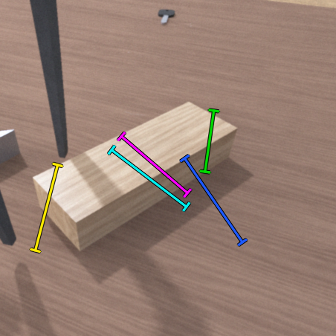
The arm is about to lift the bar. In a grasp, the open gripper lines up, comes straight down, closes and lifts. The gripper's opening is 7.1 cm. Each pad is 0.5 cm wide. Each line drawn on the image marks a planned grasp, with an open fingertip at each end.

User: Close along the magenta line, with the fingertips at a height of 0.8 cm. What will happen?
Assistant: It's held firmly, and lifts cleanly.
